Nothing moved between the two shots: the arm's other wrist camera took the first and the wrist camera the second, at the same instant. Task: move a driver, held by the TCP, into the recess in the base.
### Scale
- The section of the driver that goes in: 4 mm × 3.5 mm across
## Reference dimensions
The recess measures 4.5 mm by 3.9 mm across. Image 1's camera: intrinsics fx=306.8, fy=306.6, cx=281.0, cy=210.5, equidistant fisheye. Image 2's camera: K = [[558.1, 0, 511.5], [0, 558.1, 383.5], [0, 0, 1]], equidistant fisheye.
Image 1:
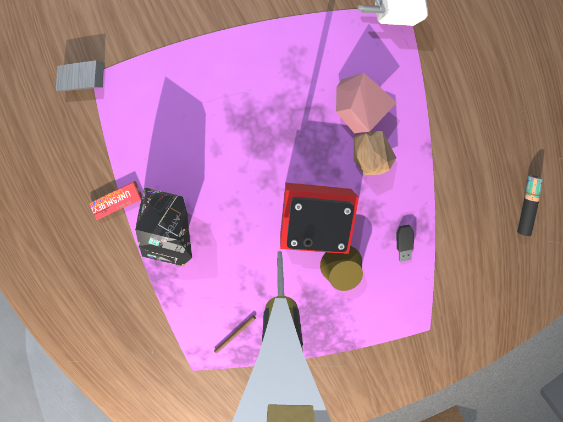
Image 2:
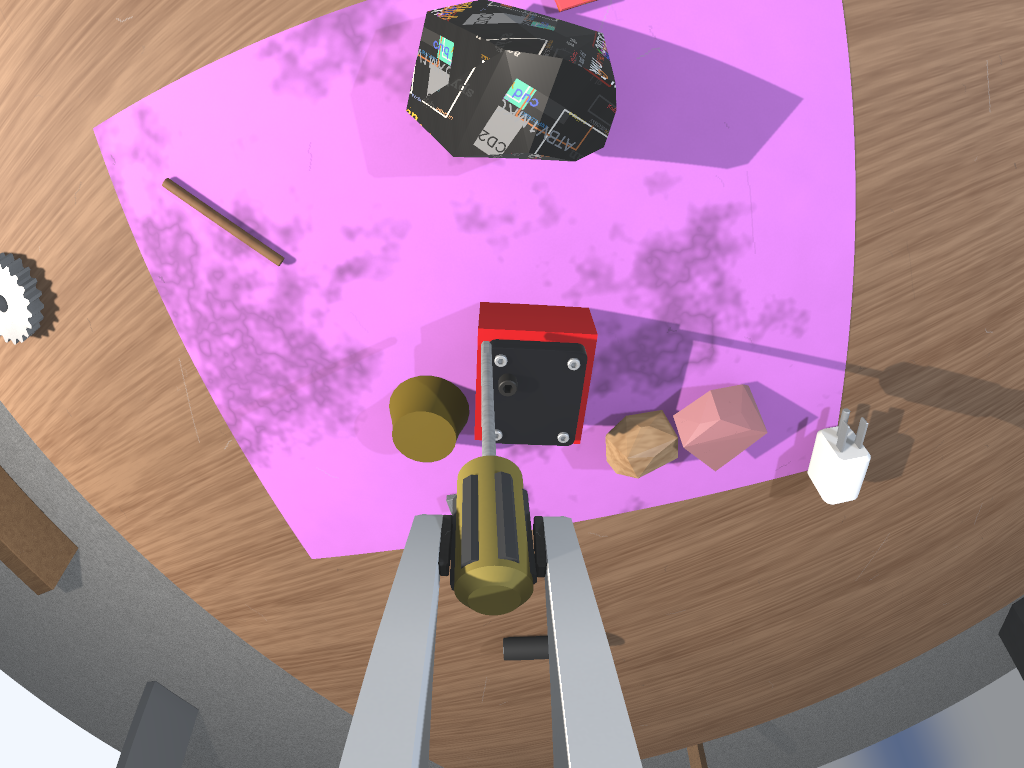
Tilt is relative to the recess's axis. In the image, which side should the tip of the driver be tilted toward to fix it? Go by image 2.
Right

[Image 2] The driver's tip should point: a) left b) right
b

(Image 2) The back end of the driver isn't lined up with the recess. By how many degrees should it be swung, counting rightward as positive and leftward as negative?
-2°

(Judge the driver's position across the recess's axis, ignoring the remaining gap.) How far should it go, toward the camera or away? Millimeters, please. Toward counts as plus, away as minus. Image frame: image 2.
-21.3 mm

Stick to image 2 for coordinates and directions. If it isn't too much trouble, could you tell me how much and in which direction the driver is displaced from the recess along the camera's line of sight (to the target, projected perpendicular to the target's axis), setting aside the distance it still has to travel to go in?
21.3 mm toward the camera

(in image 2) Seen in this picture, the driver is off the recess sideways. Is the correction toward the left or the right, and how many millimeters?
Toward the right, 8.8 mm

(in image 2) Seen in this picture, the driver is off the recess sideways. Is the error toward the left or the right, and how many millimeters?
Toward the left, 8.8 mm

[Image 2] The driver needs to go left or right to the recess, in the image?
Right
